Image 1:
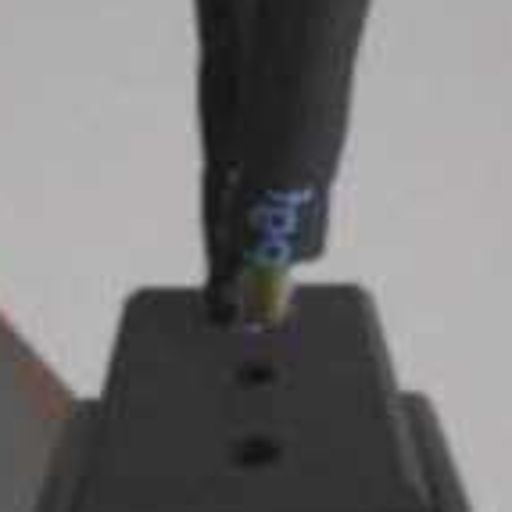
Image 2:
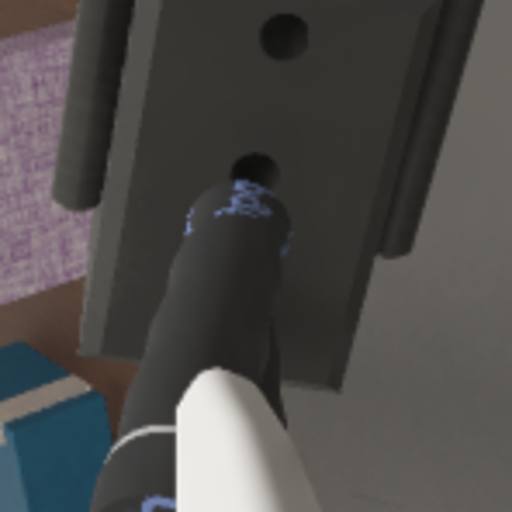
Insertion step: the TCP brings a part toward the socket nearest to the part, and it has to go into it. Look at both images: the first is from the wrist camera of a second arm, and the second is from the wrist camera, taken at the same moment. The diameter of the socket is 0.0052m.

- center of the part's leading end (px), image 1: [260, 315]
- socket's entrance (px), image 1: [250, 373]
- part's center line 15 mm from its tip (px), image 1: [284, 169]
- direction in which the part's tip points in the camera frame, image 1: [-0.14, 0.83, 0.54]
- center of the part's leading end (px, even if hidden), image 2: [247, 199]
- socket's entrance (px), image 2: [255, 175]
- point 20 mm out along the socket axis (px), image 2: [264, 270]
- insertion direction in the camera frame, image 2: [0.01, -0.47, 0.88]
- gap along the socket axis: 6.3 mm
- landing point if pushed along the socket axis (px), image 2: [245, 171]
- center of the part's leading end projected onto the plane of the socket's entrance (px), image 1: [261, 374]
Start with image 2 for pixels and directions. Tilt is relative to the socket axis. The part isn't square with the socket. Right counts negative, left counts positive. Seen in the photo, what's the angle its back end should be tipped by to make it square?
-8°
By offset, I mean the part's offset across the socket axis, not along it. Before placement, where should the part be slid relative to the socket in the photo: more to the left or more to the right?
It should be slid more to the right.
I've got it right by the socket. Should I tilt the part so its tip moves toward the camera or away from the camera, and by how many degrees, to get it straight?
Tip toward the camera, 6°
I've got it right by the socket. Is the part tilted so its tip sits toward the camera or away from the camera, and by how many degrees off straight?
Tip away from the camera, 6°
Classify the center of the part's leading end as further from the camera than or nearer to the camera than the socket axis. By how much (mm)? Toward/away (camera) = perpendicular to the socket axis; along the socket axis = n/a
nearer, 0.5 mm
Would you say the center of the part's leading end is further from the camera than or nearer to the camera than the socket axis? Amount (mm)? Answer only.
nearer, 0.5 mm
